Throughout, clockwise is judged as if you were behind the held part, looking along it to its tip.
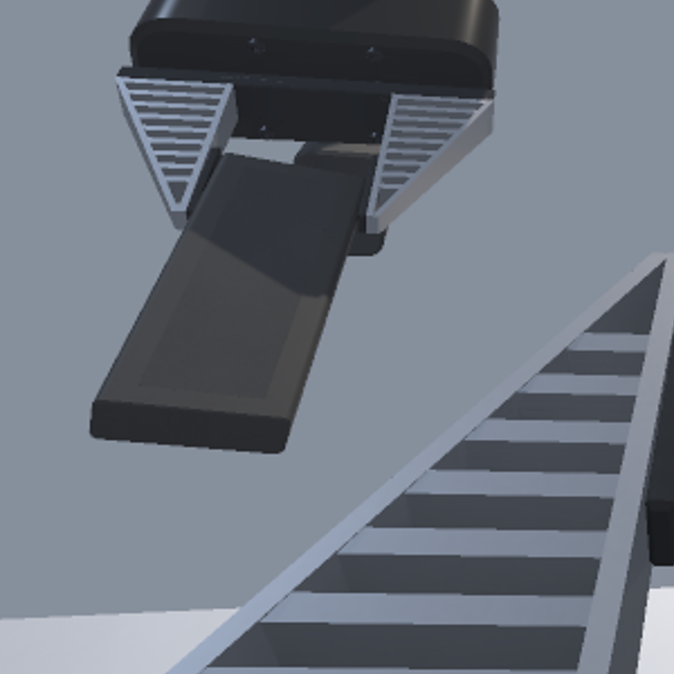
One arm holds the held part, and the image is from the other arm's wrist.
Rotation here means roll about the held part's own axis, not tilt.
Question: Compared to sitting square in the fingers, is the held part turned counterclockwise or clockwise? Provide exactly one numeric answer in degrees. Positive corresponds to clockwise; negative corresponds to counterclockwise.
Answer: -10
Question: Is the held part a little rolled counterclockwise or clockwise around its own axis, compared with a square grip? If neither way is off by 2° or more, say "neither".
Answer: counterclockwise
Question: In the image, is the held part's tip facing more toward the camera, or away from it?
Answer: toward
